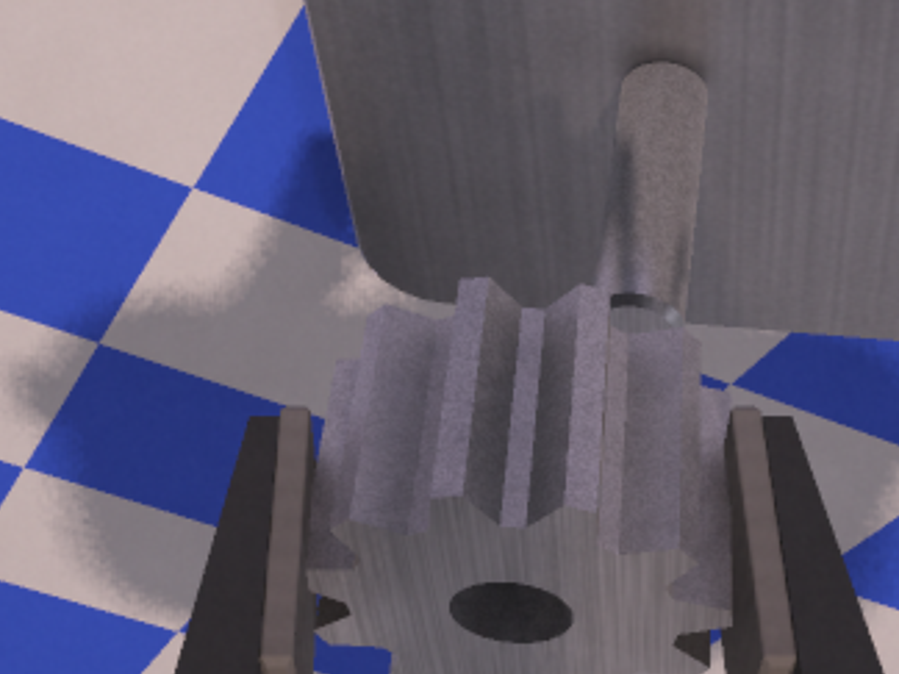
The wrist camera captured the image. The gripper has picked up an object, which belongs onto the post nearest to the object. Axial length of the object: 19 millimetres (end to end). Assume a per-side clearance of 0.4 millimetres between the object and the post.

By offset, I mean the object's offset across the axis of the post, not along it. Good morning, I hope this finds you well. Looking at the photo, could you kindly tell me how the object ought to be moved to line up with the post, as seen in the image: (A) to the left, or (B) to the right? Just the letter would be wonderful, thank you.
B
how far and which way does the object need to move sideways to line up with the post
7.8 mm right
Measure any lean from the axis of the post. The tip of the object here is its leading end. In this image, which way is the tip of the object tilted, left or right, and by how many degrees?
Left, 4 degrees
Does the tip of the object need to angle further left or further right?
Further right
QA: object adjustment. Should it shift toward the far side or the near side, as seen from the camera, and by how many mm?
Far side, 5.2 mm
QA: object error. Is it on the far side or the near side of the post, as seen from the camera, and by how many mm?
Near side, 5.2 mm
